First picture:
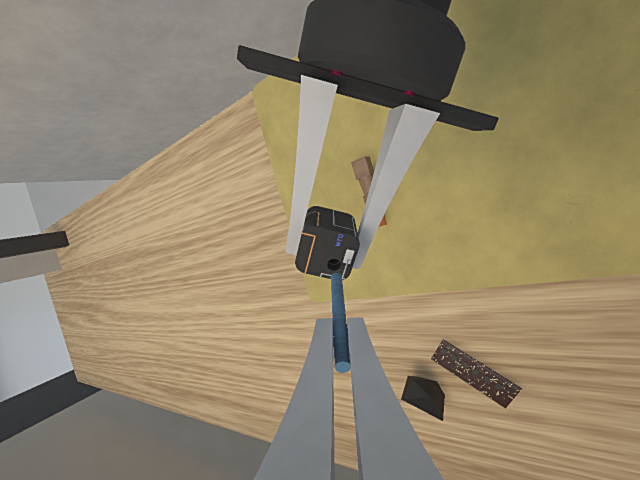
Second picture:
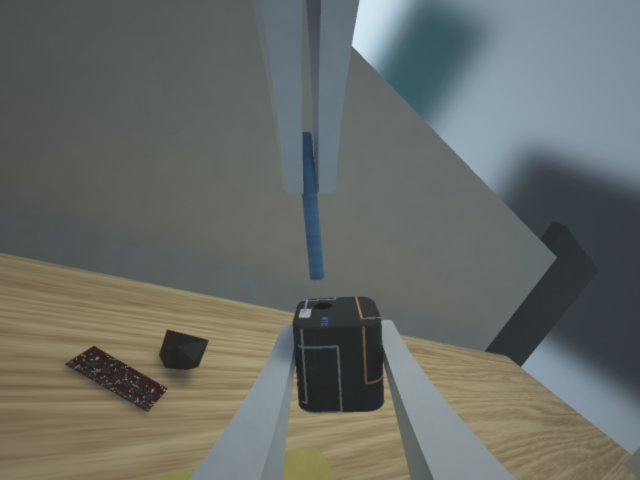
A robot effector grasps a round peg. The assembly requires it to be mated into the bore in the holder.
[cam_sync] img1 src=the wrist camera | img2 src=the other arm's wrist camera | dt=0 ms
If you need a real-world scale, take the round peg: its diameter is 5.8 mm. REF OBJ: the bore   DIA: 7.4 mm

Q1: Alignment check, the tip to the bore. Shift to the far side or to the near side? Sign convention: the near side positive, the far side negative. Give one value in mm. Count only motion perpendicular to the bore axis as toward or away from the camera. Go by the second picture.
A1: 1

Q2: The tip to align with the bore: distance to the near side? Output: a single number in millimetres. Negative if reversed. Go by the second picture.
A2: 1

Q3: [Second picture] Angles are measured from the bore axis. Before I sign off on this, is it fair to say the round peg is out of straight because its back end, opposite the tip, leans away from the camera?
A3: Yes

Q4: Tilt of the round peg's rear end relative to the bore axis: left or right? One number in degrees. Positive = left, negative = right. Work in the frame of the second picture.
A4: 1.7

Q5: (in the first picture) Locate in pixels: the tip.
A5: (336, 277)

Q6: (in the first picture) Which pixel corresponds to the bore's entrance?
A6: (334, 264)

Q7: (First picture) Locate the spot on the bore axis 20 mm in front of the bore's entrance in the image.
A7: (334, 286)

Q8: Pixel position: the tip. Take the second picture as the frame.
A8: (317, 278)

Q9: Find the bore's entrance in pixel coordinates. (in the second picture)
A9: (322, 305)

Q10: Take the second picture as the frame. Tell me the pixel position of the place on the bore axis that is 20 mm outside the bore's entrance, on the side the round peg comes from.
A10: (319, 255)

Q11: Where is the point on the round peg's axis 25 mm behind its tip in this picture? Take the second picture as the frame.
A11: (311, 214)

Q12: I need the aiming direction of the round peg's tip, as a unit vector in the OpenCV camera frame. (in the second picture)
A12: [0.09, 0.99, 0.11]

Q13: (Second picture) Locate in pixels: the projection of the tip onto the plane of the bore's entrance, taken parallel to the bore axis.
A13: (319, 305)

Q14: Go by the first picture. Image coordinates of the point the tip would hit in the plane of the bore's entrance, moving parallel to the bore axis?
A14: (335, 266)

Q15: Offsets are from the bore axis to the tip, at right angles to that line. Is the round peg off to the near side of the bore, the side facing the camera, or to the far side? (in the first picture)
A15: far

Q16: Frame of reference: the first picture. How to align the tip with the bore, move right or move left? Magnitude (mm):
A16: Left, 1 mm
